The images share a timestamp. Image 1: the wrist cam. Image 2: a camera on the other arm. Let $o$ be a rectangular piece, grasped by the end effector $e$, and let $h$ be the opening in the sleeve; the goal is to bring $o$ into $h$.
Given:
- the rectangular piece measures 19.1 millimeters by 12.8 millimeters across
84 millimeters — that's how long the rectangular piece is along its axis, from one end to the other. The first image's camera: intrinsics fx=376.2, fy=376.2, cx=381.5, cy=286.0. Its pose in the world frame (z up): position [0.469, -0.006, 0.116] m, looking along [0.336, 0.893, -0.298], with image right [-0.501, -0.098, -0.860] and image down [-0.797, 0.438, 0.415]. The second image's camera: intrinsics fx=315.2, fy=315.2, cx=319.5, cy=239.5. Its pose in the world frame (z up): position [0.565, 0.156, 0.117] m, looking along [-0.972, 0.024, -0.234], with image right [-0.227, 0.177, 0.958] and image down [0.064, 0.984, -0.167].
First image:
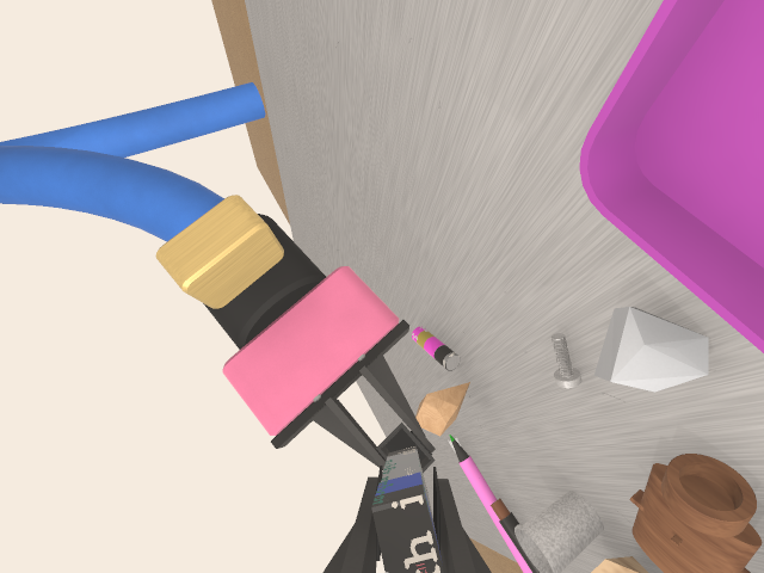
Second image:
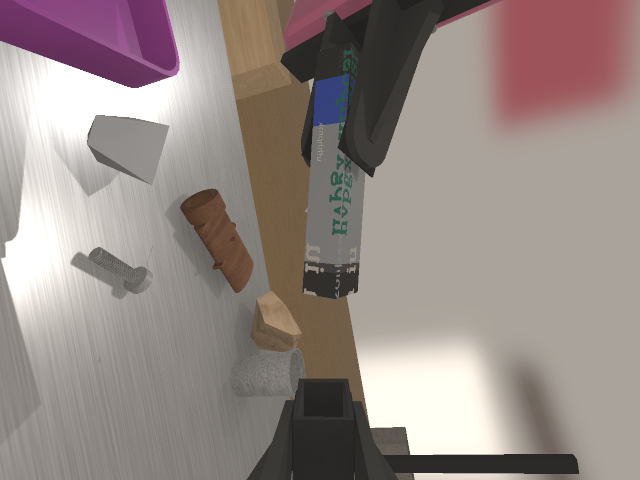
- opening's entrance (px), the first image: [405, 454]
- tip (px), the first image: [407, 472]
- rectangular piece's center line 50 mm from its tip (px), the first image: [408, 503]
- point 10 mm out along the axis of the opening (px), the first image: [405, 455]
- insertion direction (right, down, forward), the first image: [0.06, 0.35, 0.93]
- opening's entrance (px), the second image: [323, 396]
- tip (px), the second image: [331, 292]
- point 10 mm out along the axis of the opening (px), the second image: [323, 369]
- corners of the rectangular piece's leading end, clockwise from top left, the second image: [302, 293], [328, 287], [357, 292], [334, 299]
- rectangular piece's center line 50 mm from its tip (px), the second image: [339, 155]
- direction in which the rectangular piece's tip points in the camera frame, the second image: [-0.06, 1.00, 0.00]
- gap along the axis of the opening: 36.6 mm
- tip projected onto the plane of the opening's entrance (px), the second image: [330, 389]
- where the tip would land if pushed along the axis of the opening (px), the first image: [407, 464]
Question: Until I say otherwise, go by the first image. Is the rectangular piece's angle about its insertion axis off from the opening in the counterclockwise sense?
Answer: No.
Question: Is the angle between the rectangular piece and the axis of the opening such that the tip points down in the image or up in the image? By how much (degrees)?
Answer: up, 5°
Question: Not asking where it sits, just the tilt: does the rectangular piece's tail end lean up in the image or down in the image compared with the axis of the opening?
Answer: down
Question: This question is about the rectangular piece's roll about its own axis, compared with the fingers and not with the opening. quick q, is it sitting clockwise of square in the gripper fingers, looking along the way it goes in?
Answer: no
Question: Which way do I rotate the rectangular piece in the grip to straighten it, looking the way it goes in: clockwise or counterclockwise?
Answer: clockwise
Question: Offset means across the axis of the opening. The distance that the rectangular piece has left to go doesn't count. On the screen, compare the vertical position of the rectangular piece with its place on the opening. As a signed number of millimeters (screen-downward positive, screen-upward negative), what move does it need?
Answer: -5.2 mm
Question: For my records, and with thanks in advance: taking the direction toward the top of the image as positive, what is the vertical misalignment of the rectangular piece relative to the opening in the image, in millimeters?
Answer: -5.2 mm
